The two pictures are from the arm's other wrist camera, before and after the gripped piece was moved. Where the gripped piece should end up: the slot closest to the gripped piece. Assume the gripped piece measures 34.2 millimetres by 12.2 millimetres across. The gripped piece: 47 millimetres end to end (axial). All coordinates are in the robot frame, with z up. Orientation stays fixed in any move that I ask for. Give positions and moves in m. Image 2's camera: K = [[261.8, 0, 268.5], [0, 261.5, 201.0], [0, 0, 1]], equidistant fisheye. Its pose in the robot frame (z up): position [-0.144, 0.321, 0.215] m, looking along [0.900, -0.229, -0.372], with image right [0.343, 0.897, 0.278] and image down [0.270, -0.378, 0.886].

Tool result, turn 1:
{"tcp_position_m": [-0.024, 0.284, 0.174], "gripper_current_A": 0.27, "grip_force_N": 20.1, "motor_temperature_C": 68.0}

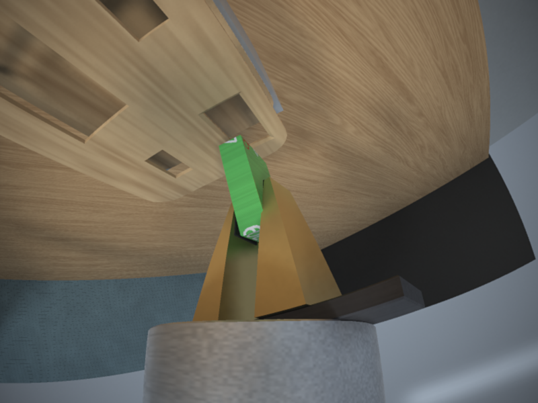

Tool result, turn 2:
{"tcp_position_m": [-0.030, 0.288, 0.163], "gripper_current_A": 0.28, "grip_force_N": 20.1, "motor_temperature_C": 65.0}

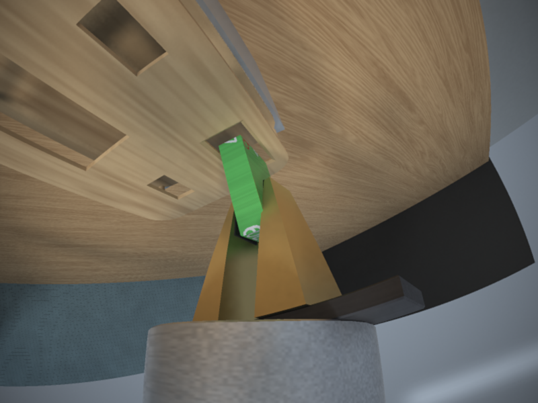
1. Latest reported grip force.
20.1 N
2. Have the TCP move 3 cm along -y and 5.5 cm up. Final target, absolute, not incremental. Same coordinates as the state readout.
[-0.030, 0.258, 0.218]
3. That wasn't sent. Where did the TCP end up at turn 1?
[-0.024, 0.284, 0.174]
